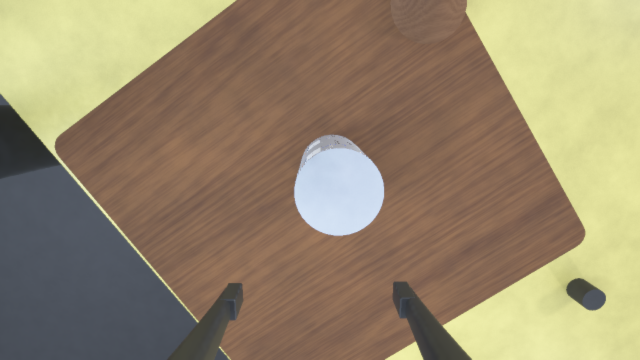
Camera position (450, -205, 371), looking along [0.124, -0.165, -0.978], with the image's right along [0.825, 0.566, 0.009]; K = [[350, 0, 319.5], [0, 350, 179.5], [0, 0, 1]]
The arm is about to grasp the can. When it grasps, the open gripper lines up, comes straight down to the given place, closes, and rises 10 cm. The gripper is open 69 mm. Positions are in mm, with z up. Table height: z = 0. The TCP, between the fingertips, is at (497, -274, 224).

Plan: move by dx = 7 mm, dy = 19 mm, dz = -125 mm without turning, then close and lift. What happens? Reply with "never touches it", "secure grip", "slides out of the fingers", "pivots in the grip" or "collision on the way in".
secure grip

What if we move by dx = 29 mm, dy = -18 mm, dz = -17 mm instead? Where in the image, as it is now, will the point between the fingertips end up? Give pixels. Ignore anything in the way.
(343, 328)

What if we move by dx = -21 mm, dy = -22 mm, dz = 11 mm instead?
(250, 317)

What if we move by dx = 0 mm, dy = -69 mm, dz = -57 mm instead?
(258, 325)

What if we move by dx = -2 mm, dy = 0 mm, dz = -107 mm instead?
(315, 217)
